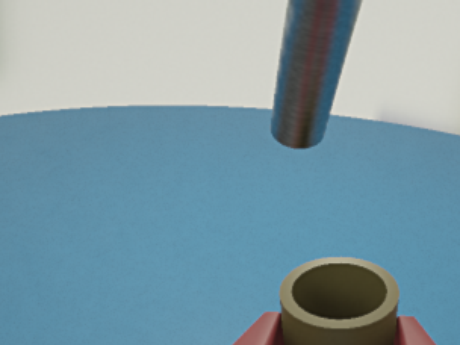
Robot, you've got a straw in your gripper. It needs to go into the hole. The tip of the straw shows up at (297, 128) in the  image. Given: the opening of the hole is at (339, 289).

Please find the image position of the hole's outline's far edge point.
(337, 262)
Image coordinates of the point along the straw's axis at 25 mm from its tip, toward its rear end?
(318, 27)
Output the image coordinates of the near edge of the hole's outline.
(341, 319)
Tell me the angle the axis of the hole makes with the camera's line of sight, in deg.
54°
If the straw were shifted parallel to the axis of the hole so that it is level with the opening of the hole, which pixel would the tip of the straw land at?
(303, 261)
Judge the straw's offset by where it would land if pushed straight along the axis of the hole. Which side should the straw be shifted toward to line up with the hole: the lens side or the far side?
the lens side
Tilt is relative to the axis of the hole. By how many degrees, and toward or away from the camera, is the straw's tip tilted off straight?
31 degrees, away from the camera.
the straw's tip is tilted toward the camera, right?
no
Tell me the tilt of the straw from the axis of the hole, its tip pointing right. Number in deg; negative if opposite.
-9
